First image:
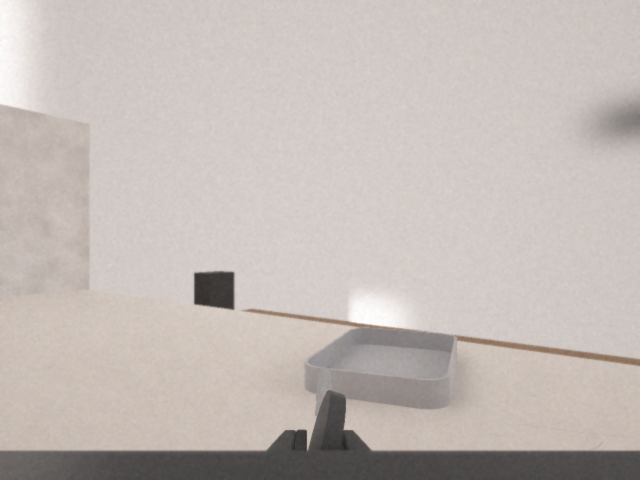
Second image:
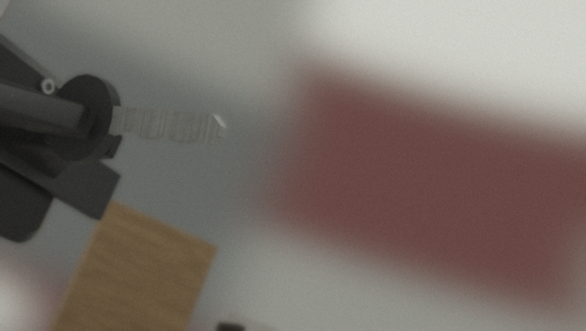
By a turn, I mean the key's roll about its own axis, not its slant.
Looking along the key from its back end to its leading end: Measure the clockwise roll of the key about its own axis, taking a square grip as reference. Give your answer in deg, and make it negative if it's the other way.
16
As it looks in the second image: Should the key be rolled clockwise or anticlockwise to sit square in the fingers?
clockwise
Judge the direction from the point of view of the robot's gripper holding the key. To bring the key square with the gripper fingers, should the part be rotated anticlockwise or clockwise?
anticlockwise
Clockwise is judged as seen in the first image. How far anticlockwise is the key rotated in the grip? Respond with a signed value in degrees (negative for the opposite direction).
-16
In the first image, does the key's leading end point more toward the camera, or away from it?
away
